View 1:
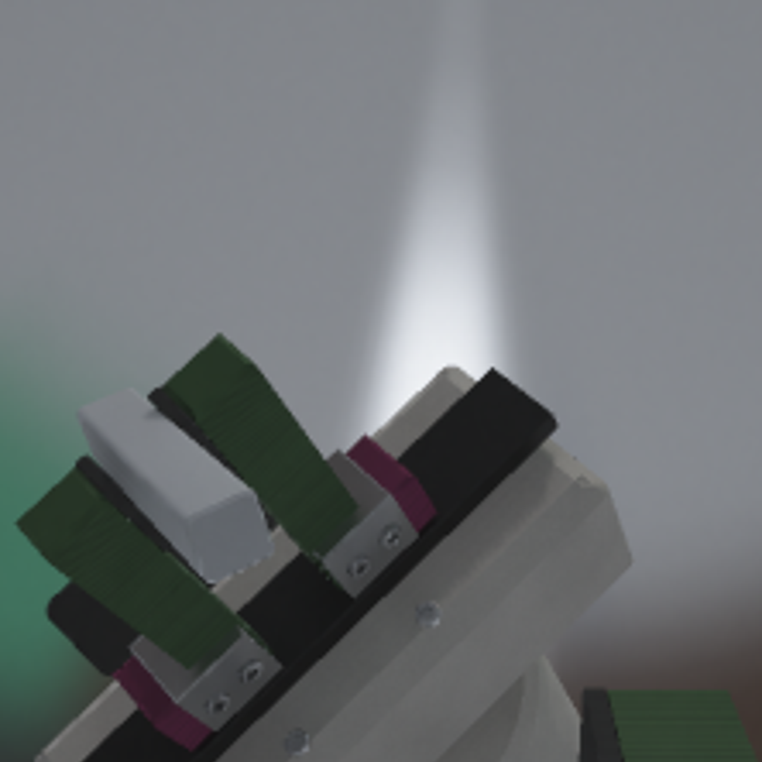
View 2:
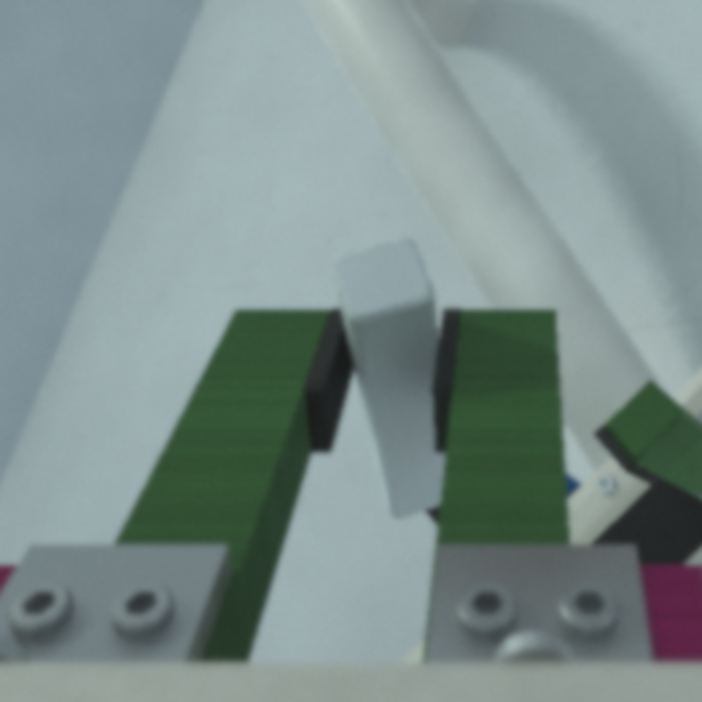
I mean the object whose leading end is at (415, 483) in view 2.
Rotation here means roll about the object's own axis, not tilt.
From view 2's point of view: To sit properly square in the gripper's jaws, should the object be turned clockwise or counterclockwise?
Clockwise
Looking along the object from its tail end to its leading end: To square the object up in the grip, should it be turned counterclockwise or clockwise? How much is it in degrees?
Clockwise, 21.1°
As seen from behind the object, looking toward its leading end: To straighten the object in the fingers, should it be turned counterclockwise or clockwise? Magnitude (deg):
Clockwise, 21.1°
